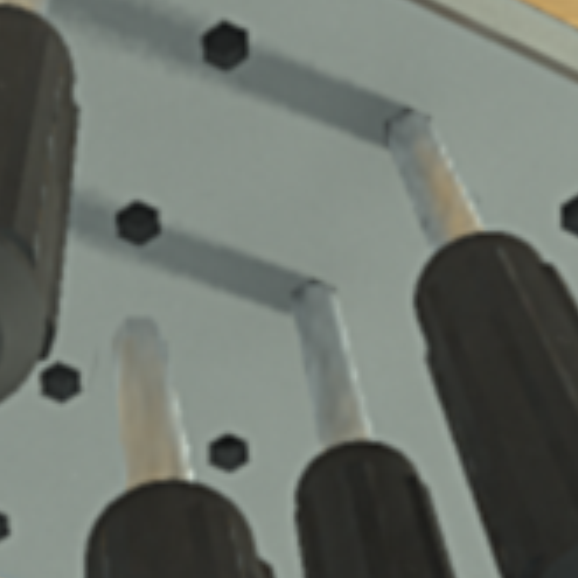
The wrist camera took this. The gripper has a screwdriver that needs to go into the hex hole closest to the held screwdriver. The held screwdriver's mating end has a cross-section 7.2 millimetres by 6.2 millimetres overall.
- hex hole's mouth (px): (138, 223)
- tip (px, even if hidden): (138, 337)
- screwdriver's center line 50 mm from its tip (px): (157, 473)
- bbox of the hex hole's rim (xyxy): [115, 200, 160, 246]
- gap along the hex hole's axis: 43.8 mm
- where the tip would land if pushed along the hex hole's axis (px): (138, 223)
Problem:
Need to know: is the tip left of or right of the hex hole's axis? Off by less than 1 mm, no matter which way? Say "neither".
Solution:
neither
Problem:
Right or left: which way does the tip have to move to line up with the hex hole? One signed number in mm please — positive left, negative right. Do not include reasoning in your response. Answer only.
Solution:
0.0
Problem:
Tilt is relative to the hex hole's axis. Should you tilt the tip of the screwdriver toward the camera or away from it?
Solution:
toward
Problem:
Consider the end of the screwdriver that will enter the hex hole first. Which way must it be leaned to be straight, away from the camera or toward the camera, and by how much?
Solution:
Toward the camera, 7°
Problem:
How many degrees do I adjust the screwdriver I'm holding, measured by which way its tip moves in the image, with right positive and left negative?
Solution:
2°
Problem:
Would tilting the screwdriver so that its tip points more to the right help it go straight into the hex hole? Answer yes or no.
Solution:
yes
